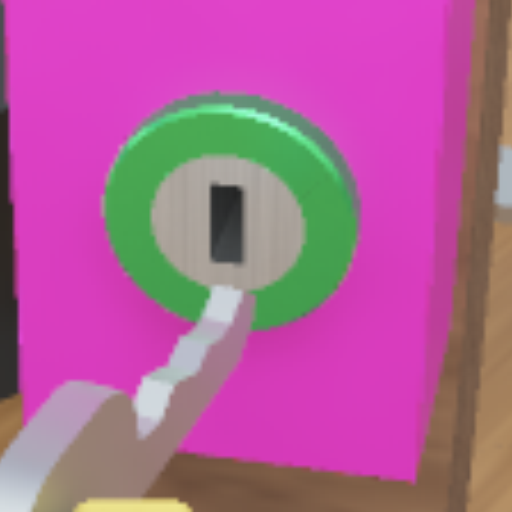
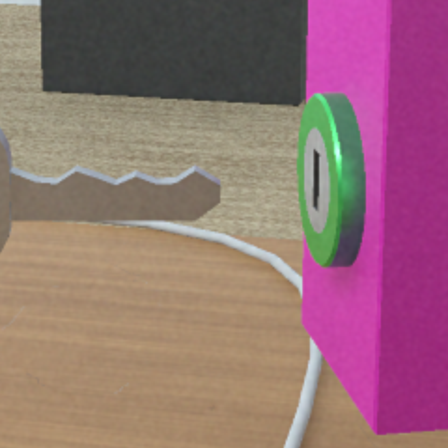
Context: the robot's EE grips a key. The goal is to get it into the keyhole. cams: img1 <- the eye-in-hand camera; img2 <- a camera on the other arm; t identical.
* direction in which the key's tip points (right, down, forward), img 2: [1.00, 0.00, 0.03]

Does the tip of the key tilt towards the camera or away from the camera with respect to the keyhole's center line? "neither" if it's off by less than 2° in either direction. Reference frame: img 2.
towards
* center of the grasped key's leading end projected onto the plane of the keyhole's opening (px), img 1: (270, 226)
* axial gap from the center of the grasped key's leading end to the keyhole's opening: 12.5 mm
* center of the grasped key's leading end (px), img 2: (220, 191)
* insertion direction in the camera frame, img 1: [0.25, -0.60, 0.76]
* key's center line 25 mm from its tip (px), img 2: (7, 190)
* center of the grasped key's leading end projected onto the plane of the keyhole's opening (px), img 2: (323, 186)
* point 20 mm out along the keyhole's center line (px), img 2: (153, 187)
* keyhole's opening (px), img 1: (227, 224)
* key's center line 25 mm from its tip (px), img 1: (112, 474)

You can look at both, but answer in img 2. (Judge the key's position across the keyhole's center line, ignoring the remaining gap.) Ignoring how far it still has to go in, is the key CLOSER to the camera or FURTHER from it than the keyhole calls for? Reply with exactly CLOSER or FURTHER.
CLOSER
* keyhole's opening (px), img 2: (316, 180)
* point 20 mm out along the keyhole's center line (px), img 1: (174, 348)

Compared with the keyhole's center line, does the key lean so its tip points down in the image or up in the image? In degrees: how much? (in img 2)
down, 3°

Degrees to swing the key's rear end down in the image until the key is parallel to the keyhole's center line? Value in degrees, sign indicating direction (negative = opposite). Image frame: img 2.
3
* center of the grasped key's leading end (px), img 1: (240, 302)

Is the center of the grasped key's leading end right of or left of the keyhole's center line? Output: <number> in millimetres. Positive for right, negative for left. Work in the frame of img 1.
3.3

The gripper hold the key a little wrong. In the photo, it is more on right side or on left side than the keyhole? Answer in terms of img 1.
Right side
